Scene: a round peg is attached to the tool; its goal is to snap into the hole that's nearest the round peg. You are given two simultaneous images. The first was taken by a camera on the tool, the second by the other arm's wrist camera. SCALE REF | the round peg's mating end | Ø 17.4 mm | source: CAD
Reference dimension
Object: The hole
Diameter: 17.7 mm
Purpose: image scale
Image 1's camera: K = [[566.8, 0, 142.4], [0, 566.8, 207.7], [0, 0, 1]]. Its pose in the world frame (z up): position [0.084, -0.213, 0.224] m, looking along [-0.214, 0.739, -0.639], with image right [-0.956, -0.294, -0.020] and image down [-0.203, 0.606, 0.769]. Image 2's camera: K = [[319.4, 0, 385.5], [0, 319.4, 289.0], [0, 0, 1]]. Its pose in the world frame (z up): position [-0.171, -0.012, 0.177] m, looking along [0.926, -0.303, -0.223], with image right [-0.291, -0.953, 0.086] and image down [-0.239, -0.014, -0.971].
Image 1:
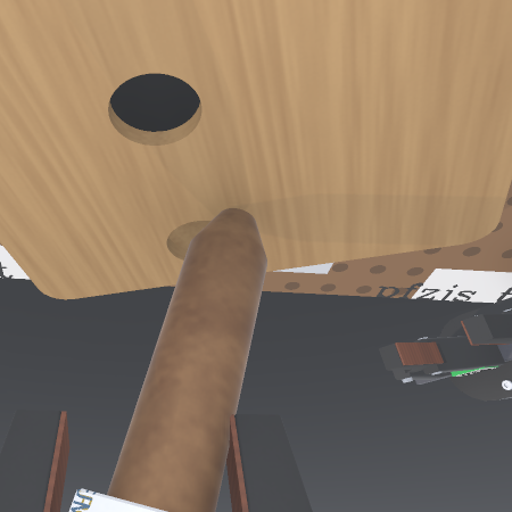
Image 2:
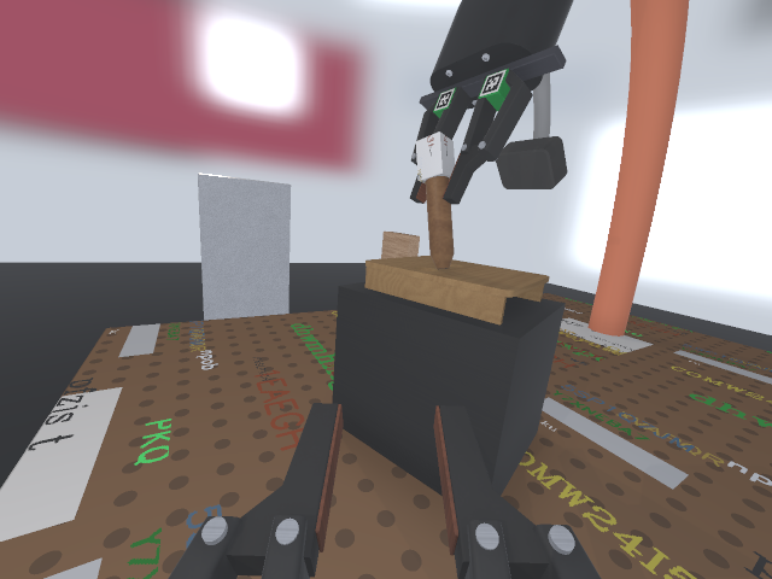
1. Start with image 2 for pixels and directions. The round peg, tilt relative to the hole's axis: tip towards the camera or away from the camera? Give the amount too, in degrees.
Towards, 12.7°
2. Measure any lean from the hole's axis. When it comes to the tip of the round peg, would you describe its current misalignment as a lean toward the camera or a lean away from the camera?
Toward
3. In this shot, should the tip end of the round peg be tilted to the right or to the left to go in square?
It should be tilted to the left.
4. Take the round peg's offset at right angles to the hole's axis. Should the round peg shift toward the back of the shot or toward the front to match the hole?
Toward the front
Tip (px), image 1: (236, 221)
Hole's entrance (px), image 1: (202, 242)
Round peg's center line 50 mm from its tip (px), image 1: (179, 433)
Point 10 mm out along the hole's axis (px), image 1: (204, 277)
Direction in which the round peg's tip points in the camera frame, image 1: [0.30, -0.72, 0.62]
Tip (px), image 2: (443, 268)
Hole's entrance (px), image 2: (425, 269)
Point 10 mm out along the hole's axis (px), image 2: (427, 255)
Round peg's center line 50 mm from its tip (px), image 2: (438, 200)
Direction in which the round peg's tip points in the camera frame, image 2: [0.06, 1.00, -0.02]
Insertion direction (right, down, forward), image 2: [-0.09, 0.97, 0.22]
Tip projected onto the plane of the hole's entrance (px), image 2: (442, 270)
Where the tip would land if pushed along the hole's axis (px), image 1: (236, 216)
